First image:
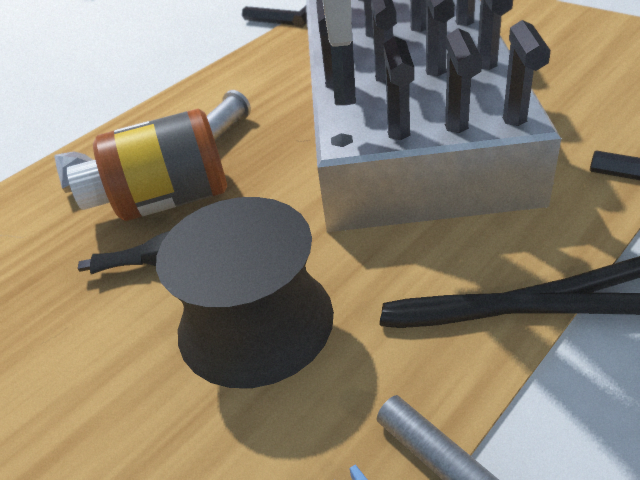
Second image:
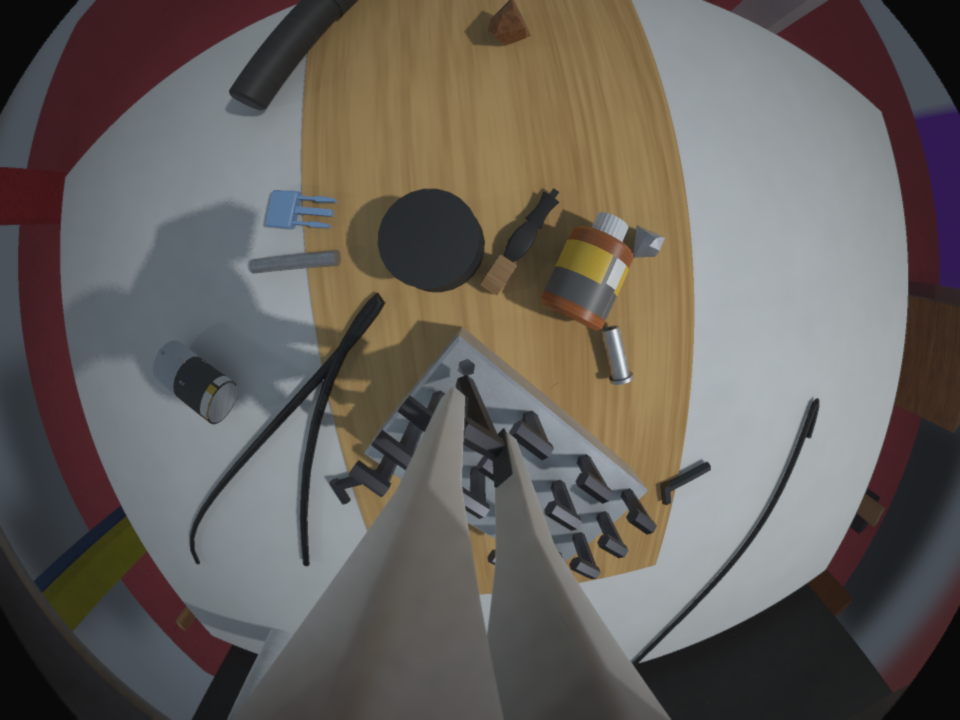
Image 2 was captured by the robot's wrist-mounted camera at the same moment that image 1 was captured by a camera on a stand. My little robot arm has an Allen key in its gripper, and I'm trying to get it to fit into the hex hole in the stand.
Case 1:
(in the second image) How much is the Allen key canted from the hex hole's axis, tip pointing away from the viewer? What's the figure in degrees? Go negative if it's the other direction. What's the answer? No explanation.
-13
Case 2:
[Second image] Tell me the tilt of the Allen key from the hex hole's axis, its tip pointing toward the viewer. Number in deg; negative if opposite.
13
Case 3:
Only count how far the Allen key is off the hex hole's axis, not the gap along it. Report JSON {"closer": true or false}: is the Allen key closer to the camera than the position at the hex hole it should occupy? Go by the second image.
{"closer": false}
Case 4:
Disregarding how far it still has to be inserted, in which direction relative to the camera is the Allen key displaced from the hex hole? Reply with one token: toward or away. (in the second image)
away
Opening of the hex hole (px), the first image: (341, 140)
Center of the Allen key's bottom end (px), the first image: (345, 103)
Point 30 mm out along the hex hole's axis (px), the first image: (333, 59)
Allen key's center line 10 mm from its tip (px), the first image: (343, 72)
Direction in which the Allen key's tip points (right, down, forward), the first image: [0.08, 0.92, 0.37]
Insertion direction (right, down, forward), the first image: [0.11, 0.73, 0.68]
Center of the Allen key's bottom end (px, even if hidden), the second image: (464, 382)
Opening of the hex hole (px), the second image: (466, 367)
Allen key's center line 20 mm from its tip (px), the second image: (475, 410)
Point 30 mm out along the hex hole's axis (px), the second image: (463, 388)
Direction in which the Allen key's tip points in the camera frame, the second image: [-0.25, -0.47, 0.85]
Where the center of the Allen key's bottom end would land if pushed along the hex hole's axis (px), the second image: (465, 373)
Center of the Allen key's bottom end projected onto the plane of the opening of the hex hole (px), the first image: (348, 136)
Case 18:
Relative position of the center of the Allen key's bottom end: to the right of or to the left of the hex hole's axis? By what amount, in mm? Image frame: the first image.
Right, 2.5 mm
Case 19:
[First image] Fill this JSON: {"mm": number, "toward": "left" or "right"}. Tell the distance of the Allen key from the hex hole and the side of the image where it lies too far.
{"mm": 2.5, "toward": "right"}
